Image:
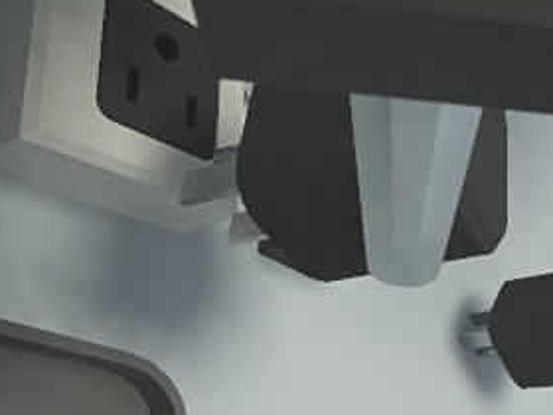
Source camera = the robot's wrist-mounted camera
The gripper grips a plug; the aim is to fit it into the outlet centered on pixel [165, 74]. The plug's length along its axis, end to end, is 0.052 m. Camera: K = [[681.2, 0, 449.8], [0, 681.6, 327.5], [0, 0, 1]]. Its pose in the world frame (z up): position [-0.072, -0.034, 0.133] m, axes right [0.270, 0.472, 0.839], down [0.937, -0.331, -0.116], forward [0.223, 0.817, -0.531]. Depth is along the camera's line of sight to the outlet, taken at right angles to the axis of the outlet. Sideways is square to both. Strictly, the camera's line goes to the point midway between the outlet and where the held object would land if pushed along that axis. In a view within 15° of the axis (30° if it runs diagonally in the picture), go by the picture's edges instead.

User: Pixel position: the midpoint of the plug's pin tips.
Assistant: [213, 188]
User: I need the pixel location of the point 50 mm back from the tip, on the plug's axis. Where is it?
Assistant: [473, 124]
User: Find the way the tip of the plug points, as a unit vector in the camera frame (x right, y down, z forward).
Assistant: [-0.93, 0.13, 0.34]
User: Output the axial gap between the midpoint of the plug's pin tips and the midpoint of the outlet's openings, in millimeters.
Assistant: 12.7 mm
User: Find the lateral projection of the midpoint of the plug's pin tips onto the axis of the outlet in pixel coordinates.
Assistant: [207, 53]
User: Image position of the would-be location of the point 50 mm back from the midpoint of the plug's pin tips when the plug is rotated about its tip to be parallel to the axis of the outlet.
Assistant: [442, 109]
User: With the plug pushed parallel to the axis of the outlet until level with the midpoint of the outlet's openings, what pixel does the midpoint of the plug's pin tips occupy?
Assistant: [170, 202]
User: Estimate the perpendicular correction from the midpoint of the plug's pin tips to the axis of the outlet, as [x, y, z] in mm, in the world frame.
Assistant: [-23.8, 9.4, 0.0]
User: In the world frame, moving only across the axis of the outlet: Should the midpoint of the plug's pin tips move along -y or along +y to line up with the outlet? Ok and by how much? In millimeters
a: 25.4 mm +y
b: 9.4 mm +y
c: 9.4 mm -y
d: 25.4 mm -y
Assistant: b
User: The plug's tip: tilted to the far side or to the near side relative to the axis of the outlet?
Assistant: Near side
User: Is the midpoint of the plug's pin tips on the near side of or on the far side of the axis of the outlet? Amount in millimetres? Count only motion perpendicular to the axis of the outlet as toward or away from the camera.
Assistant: Near side, 14.1 mm
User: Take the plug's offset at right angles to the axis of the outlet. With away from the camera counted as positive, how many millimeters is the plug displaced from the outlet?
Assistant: -14.1 mm
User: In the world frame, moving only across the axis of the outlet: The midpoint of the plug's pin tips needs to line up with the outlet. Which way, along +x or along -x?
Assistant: -x
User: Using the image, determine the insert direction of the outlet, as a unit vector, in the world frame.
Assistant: [0.00, 0.00, -1.00]
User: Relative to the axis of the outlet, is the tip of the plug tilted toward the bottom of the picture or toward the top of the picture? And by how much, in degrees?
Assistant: Up, 5.6°
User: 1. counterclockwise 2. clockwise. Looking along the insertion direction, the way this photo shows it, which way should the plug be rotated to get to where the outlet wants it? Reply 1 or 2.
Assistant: 1
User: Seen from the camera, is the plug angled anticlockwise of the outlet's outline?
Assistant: No
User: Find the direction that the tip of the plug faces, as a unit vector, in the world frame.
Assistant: [-0.06, -0.21, -0.98]
